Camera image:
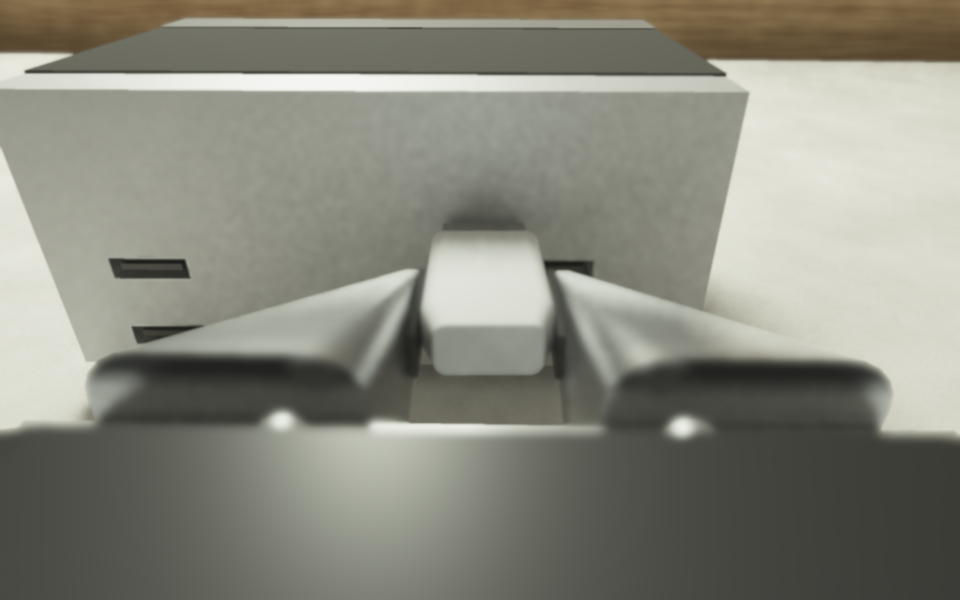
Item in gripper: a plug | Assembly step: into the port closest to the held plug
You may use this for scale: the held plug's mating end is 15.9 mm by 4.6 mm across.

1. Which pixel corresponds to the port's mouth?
[553, 271]

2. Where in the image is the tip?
[483, 233]

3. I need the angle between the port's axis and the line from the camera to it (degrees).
29°

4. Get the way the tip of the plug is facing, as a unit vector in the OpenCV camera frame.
[-0.01, -0.45, 0.89]

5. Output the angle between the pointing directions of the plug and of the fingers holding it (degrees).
5°

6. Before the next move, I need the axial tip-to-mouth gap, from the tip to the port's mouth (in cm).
0.13 cm

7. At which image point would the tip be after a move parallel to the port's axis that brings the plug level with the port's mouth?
[483, 230]

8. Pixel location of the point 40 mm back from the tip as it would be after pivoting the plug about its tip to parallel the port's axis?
[482, 352]

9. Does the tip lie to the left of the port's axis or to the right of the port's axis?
left

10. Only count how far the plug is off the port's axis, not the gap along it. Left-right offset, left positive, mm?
13.2 mm

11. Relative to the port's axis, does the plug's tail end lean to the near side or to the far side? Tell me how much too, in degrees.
near side, 4°

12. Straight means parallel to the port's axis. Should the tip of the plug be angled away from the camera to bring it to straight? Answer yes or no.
no

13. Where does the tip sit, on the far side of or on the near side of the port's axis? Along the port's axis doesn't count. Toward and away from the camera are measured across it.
near side

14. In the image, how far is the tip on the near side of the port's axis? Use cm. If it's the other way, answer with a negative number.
+1.08

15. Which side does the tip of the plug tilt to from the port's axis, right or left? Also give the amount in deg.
left, 2°

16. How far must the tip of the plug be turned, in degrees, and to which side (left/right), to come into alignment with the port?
2 degrees, right
